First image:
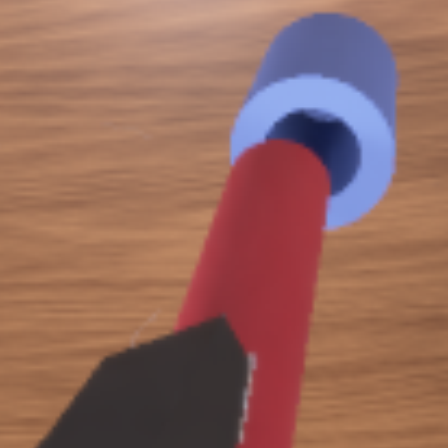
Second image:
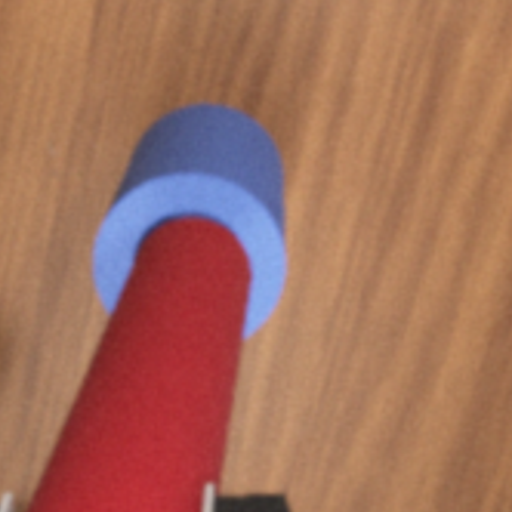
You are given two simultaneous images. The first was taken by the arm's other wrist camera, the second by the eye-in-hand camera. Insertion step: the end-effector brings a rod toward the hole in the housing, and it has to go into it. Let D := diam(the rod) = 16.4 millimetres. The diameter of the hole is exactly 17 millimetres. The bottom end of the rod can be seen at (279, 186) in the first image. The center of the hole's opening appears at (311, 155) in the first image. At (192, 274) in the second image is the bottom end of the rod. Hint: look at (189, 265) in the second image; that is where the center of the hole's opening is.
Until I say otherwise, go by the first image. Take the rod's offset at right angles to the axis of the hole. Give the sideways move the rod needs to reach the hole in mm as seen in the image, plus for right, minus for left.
+4 mm
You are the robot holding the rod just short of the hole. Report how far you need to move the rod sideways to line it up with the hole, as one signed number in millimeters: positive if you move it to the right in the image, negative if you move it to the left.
+4 mm
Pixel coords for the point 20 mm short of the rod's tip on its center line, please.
(263, 247)
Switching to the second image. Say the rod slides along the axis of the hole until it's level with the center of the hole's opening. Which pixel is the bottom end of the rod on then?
(199, 241)
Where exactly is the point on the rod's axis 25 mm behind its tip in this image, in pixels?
(170, 351)
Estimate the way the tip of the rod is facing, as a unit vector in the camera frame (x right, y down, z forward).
[0.00, -0.18, 0.98]
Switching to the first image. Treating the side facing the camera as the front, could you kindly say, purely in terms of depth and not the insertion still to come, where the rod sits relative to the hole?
Behind it
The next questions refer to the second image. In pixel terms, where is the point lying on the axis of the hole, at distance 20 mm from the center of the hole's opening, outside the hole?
(178, 320)
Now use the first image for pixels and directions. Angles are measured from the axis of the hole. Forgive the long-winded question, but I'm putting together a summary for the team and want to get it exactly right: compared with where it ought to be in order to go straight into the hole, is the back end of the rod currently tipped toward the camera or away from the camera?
Away
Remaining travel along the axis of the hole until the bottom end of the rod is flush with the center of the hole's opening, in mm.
13 mm
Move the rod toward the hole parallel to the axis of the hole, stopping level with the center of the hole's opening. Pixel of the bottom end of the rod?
(288, 155)
